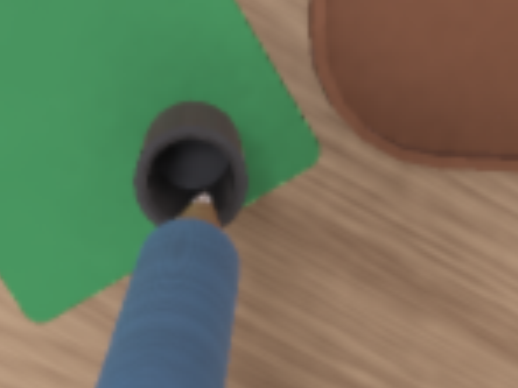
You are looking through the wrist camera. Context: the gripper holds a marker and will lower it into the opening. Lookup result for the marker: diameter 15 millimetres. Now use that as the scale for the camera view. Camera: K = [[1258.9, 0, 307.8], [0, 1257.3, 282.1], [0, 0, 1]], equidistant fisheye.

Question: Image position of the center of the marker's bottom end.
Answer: [204, 198]

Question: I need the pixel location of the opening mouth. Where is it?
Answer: [190, 182]

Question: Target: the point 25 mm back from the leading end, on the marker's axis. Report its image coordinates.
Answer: [191, 253]

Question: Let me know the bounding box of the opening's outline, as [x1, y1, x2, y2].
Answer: [147, 139, 234, 224]

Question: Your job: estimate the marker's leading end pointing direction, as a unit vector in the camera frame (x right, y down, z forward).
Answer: [0.00, -0.39, 0.92]

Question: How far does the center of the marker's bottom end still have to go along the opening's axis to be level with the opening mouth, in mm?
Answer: Hard to tell when looking along the axis: probably 0 to 24 mm. A side view would settle it.

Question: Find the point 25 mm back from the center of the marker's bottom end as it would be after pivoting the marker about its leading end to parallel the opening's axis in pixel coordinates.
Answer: [205, 230]

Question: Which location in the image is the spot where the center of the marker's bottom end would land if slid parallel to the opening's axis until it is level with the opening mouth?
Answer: [204, 179]

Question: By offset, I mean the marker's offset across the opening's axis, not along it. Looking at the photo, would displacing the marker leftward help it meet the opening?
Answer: Yes

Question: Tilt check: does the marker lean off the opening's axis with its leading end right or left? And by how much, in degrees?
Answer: 5° right

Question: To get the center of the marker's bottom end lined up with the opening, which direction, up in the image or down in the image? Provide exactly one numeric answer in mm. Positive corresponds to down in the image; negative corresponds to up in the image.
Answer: +1

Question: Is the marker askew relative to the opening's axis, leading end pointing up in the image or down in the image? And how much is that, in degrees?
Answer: 8° up

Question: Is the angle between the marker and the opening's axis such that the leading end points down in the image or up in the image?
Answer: up

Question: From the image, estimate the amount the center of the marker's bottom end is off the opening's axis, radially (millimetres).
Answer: 3
